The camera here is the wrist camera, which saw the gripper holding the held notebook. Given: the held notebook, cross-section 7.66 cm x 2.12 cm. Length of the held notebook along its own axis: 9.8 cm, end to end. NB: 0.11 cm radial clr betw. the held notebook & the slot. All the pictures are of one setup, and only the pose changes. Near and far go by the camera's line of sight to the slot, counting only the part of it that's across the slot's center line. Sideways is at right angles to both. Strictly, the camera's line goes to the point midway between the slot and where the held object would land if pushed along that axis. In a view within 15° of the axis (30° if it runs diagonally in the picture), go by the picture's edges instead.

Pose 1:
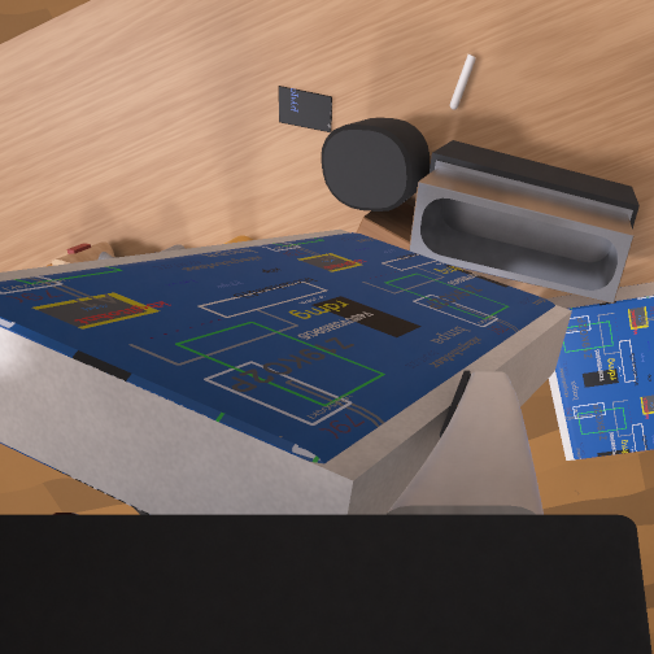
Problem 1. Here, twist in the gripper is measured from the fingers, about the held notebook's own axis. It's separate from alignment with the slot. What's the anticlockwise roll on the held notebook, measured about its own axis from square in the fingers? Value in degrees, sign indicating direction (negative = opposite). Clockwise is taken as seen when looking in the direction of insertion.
-16
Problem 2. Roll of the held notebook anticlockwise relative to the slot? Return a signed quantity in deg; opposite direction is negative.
-1
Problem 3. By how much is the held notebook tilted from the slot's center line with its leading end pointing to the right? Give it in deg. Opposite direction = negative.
18
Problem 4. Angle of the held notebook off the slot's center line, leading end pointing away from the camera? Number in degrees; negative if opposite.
2
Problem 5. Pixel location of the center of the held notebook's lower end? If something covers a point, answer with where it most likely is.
[443, 298]

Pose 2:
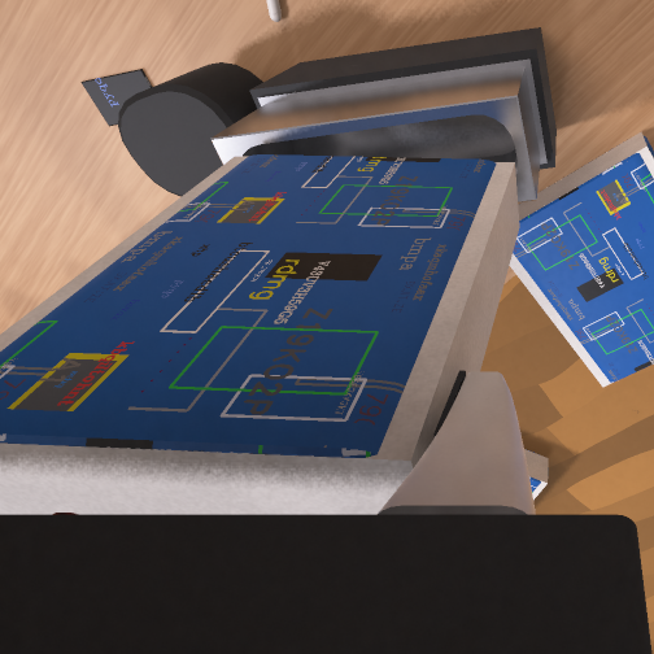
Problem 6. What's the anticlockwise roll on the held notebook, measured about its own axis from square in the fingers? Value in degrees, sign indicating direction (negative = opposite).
0
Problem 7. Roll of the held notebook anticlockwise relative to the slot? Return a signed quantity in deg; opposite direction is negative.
-7
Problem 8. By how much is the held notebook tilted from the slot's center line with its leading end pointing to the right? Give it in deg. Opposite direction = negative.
4
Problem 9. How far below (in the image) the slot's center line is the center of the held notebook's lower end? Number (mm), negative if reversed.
3.2
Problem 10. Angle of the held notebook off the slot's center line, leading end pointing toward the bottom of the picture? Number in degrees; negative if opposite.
-3
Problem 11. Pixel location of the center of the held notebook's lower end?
[379, 192]

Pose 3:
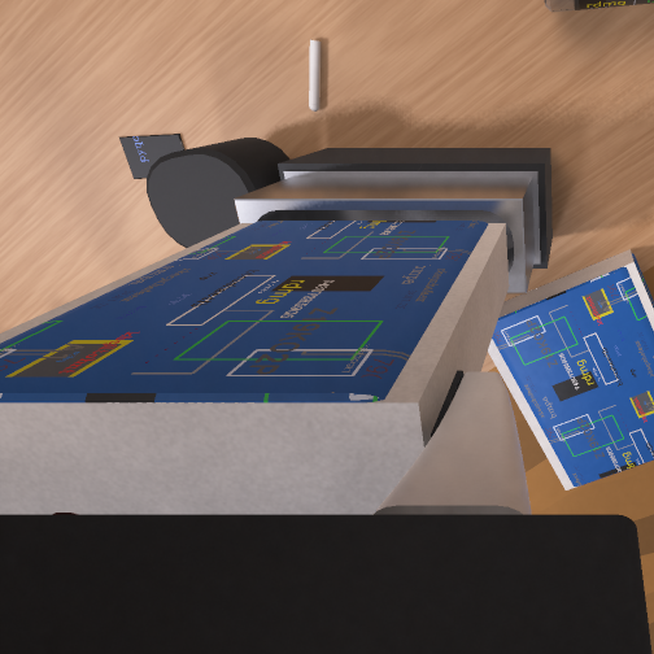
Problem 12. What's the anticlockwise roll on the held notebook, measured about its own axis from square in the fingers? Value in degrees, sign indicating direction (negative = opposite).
0
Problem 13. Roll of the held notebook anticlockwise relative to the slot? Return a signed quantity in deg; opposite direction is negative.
0
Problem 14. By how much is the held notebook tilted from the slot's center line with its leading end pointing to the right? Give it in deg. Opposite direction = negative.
0
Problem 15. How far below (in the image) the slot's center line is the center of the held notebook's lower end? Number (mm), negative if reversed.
0.0
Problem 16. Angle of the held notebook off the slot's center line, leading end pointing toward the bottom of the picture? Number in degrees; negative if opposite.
0
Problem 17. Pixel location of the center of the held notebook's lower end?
[376, 255]

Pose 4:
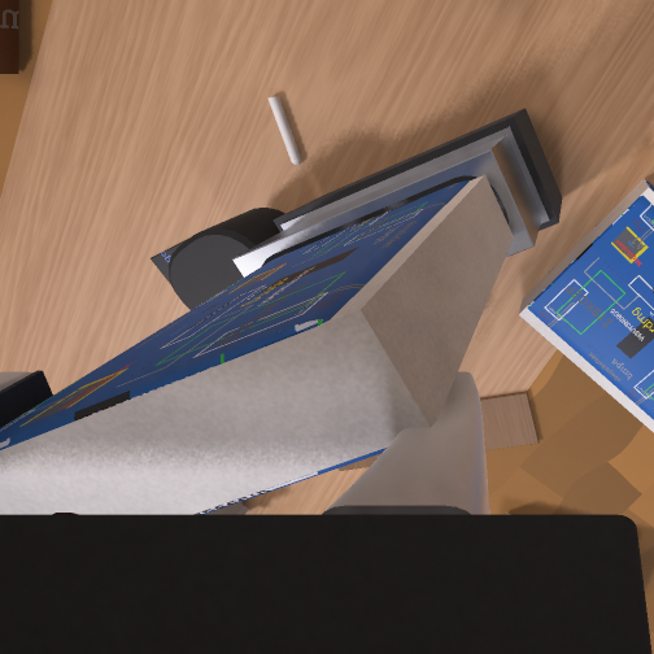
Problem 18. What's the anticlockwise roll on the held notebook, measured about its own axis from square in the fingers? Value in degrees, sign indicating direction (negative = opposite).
22
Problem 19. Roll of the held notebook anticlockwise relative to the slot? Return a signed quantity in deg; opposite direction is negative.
0
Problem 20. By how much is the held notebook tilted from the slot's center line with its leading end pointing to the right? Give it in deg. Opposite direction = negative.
0
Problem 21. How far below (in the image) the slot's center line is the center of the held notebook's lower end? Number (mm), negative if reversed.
-0.1
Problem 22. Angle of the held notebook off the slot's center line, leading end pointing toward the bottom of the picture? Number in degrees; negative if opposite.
0
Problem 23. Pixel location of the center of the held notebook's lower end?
[381, 254]
